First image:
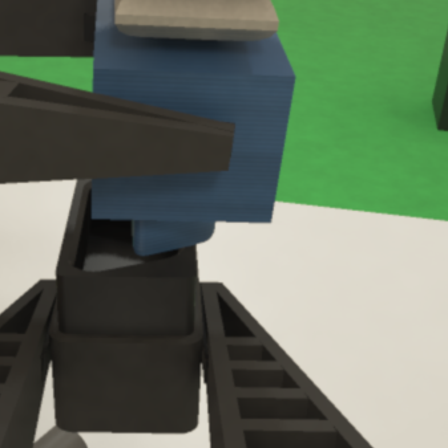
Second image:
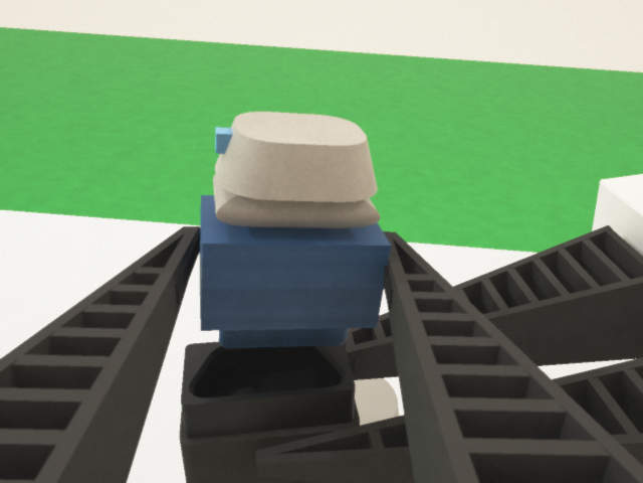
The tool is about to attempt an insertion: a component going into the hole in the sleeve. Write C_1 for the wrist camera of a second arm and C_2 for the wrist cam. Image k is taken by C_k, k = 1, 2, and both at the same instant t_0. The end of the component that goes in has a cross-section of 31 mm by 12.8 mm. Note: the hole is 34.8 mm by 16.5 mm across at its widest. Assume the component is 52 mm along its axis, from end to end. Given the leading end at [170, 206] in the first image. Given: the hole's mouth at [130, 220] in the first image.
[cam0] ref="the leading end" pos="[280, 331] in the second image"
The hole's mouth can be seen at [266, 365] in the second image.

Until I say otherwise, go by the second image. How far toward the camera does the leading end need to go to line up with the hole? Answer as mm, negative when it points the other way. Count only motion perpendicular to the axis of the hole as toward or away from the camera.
7
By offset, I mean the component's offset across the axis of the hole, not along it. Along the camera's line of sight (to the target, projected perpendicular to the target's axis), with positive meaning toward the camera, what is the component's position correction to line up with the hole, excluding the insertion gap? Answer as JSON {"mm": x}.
{"mm": 7}
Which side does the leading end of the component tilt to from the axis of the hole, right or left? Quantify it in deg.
left, 6 degrees
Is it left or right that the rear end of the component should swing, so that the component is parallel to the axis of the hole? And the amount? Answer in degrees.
left, 6 degrees
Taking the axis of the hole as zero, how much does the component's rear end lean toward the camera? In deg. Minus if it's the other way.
-3
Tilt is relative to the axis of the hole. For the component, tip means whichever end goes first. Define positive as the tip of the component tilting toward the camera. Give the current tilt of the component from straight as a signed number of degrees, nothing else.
3
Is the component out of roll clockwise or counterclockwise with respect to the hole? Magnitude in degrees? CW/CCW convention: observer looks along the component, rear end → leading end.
counterclockwise, 3 degrees
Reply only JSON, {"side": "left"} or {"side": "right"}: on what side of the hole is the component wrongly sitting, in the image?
{"side": "right"}
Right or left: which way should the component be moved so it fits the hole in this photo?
left
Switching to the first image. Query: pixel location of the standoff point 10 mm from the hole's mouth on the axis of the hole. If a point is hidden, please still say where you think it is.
[129, 165]
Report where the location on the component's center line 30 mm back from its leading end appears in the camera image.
[184, 24]
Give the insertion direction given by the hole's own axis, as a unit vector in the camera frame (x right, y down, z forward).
[-0.01, 0.86, 0.52]
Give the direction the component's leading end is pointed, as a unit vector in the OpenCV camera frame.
[-0.05, 0.79, 0.61]
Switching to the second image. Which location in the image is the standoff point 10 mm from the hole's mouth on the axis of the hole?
[265, 332]
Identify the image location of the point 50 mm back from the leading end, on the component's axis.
[299, 136]
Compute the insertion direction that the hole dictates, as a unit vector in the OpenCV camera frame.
[-0.01, 0.87, 0.50]
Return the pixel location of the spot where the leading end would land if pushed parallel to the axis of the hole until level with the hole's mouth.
[281, 346]
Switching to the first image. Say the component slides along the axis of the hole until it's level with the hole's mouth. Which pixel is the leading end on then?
[169, 231]
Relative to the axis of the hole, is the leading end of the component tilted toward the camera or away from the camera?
away
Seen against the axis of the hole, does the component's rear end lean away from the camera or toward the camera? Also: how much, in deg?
toward, 6 degrees
